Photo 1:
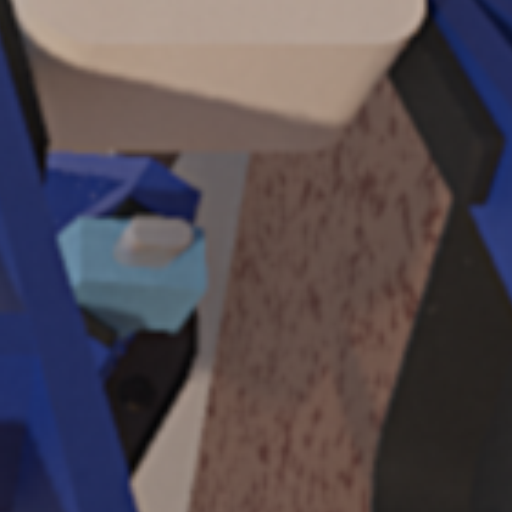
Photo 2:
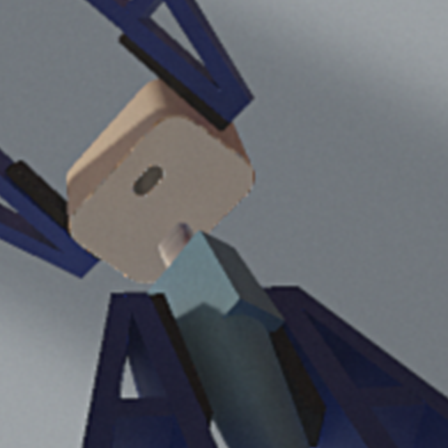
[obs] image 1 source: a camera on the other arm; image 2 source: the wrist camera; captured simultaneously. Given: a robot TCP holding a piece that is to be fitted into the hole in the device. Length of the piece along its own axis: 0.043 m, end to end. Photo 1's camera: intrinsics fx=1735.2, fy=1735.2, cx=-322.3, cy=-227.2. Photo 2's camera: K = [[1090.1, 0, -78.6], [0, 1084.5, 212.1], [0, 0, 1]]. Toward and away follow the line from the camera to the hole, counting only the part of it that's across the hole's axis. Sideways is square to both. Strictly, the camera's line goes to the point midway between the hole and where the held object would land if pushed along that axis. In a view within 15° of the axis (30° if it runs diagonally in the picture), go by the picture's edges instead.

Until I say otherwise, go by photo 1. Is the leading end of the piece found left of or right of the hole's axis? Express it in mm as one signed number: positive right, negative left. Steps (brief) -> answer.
Tip at [162, 232], hole at [189, 87]
Gap along the axis ≈ 23.7 mm
Pushed straight in, it lands at [235, 101]
Its miss has a component of 47.1 px right
Scale that way ≈ 14.7 px/mm
Offset = 47.1 / 14.7 = 3.2 mm
Final answer: 3.2
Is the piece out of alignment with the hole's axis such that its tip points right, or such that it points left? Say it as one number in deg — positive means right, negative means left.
4
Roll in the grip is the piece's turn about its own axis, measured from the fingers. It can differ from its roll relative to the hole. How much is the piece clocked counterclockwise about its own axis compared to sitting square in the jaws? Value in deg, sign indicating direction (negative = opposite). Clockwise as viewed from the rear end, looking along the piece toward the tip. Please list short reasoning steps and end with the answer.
Across its tip, its midline runs from [131, 229] to [193, 234]
Square in the fingers, that would run from [135, 214] to [190, 250]
So it's rolled about 31° clockwise
Final answer: -31
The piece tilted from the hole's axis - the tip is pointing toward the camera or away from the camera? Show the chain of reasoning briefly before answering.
Tip at [162, 232]
30 mm back along its center line: [92, 306]
If it were straight, that would be at [93, 355]
The difference has a component of 39.7 px away from the camera
At about 9.56 px/mm, that's 39.7 / 9.56 = 4.2 mm
Its rear end leans asin(4.2 / 30) = 8° that way, so its tip points toward the camera
Final answer: toward
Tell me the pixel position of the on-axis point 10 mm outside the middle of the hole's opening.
[159, 147]
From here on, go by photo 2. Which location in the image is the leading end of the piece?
[174, 237]
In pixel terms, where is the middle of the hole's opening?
[148, 181]
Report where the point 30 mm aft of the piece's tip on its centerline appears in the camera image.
[245, 394]
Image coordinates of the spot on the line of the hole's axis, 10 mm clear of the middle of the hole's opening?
[154, 211]
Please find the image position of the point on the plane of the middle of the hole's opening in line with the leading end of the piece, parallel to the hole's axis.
[156, 161]
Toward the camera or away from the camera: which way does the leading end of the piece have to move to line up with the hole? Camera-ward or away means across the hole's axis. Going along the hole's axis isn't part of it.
away
